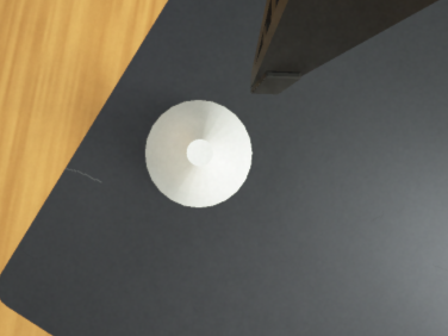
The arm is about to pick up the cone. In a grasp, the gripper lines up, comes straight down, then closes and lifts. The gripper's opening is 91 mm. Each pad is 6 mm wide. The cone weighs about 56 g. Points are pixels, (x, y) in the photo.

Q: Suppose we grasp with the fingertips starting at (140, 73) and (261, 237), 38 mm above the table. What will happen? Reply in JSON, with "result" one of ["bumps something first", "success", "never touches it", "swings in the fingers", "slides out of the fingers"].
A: {"result": "success"}
